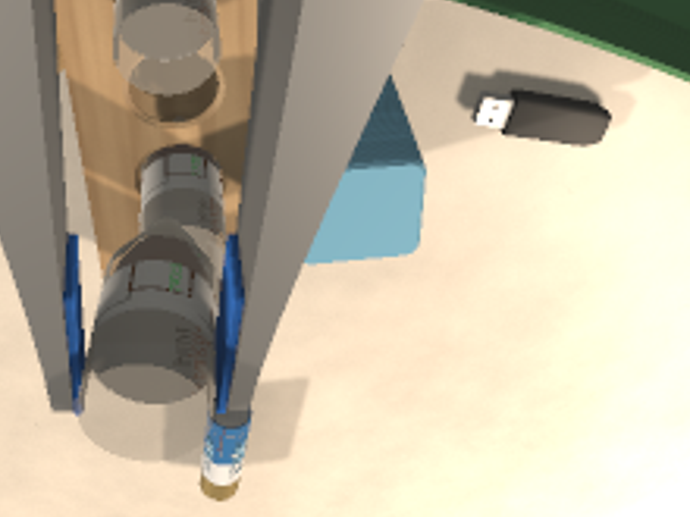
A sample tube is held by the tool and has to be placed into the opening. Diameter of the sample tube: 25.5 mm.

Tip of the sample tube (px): x=168, y=228
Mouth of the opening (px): x=173, y=88
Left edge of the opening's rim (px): x=128, y=89
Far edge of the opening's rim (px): x=174, y=124
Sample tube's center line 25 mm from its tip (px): x=160, y=288
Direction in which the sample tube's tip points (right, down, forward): [0.08, -0.65, 0.76]
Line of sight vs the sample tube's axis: 33°
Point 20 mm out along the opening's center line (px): x=175, y=128
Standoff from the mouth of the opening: 56 mm
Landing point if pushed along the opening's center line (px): x=165, y=99
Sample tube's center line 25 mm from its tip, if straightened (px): x=169, y=304
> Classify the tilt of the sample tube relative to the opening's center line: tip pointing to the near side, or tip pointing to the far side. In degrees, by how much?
Far side, 11°
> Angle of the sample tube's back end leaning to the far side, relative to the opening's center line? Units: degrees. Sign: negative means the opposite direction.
-11
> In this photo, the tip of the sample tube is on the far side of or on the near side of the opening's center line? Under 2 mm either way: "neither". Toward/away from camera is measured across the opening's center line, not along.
Far side
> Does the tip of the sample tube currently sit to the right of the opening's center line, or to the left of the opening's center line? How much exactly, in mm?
Left, 3 mm
